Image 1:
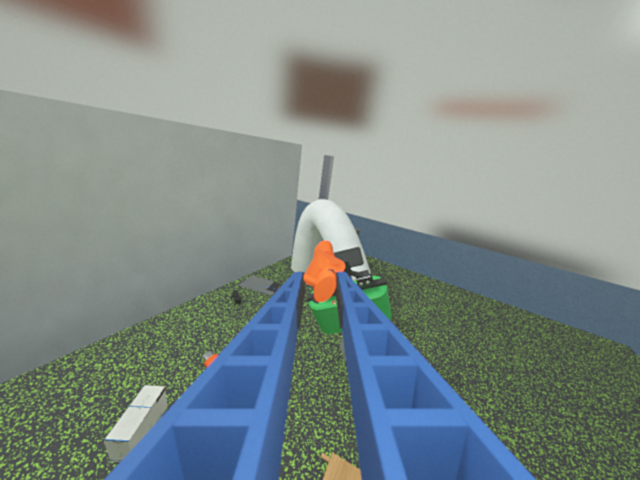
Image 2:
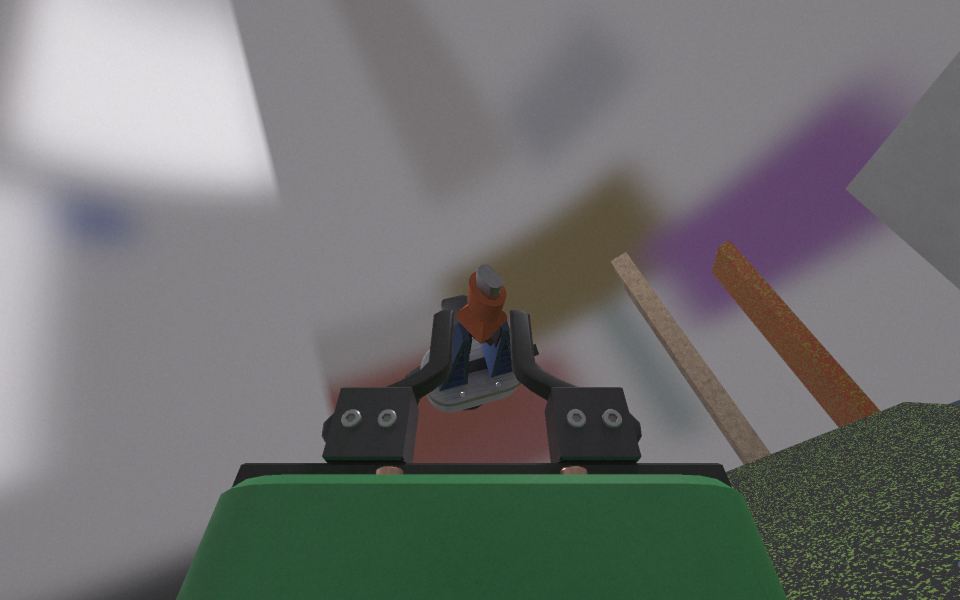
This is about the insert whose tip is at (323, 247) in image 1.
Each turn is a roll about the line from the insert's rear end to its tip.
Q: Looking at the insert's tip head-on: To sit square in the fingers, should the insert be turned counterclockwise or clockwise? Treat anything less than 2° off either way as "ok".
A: Clockwise

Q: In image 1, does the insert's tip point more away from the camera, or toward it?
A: Away

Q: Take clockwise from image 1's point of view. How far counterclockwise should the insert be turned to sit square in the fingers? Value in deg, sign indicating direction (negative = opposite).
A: 27
